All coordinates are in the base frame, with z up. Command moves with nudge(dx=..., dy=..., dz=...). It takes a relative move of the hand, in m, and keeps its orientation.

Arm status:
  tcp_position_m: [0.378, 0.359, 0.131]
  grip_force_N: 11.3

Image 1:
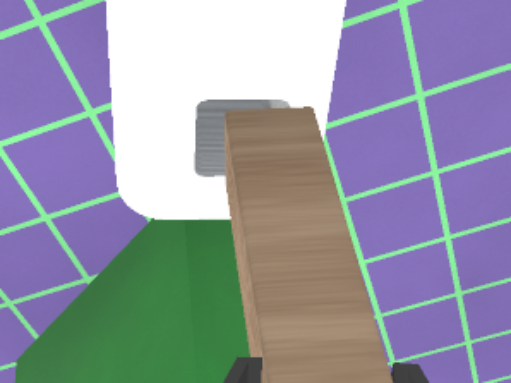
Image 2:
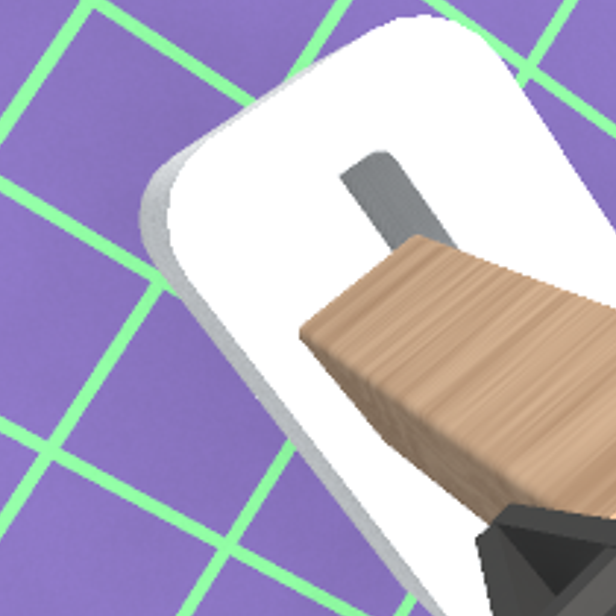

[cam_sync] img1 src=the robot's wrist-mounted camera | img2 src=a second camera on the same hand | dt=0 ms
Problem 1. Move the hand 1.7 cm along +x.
nudge(dx=0.017, dy=0.000, dz=0.000)
